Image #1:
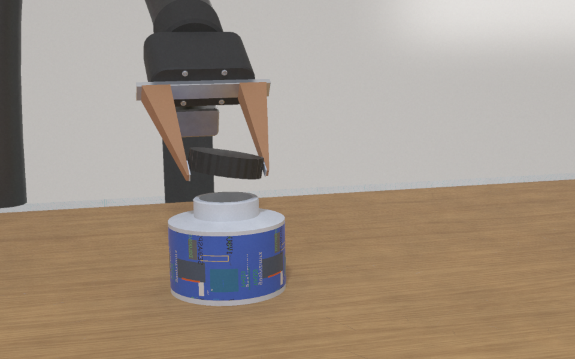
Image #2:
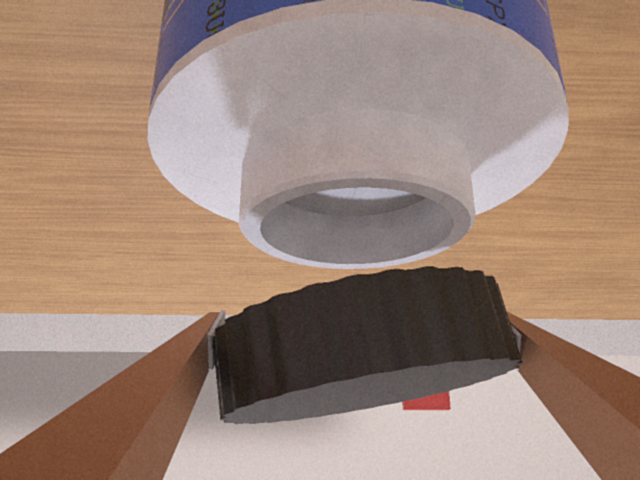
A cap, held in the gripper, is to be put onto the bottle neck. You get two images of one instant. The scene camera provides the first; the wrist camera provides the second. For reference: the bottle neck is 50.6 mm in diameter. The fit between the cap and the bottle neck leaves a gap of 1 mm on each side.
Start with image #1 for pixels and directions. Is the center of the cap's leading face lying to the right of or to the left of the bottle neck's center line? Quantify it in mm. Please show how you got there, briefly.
Leading end at (224, 172), bottle neck at (225, 197)
Gap along the axis ≈ 19.2 mm
Pushed straight on, it lands at (225, 197)
Its miss has a component of 0.7 px to the left
Scale that way ≈ 1.29 px/mm
Offset = 0.7 / 1.29 = 0.5 mm
Answer: 0.5 mm left
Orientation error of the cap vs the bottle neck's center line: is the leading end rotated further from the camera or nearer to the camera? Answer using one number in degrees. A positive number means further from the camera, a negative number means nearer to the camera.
-2
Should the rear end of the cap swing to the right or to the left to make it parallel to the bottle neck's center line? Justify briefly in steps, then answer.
Leading end at (224, 172)
10 mm back along its center line: (226, 160)
If it were straight, that would be at (224, 159)
The difference has a component of 2.1 px to the right
At about 1.3 px/mm, that's 2.1 / 1.3 = 1.6 mm
Its rear end leans asin(1.6 / 10) = 9° that way, so its leading end points to the left
Answer: left
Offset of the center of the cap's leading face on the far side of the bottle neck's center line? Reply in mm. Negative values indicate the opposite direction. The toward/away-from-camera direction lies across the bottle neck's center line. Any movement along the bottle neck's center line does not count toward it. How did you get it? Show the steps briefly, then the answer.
Image #1: leading end at (224, 172), bottle neck at (225, 197)
Image #2: leading end at (355, 318), bottle neck at (355, 232)
Let g be the gap along the axis, d the offset away from image #1's camera, and s the offset to the right in image #1
s ≈ -0.6 mm
In image #1 it looks 18.9 mm out along the axis: 0.98 g + 0.18 d = 18.9
In image #2 it looks 17.7 mm out along the axis: 0.92 g - 0.38 d + 0.1 s = 17.7
Solving: g = 19.3 mm, d = 0.0 mm
Answer: 0.0
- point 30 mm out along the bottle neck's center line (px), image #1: (224, 158)
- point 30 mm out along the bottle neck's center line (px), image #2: (359, 372)
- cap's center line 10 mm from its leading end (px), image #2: (365, 367)
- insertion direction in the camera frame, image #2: [0.00, -0.93, 0.38]
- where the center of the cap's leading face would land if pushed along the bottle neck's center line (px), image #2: (353, 231)
